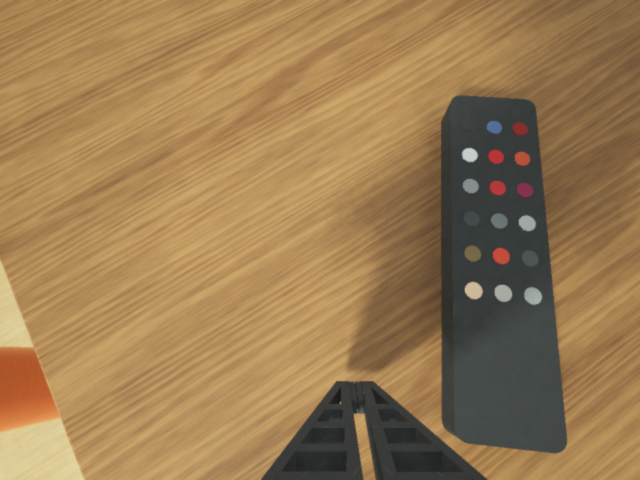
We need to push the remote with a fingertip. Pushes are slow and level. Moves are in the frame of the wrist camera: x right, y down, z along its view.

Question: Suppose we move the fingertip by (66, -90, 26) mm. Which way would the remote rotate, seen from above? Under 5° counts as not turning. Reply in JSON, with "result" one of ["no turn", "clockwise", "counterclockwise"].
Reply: {"result": "clockwise"}

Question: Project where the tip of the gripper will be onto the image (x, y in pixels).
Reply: (485, 177)
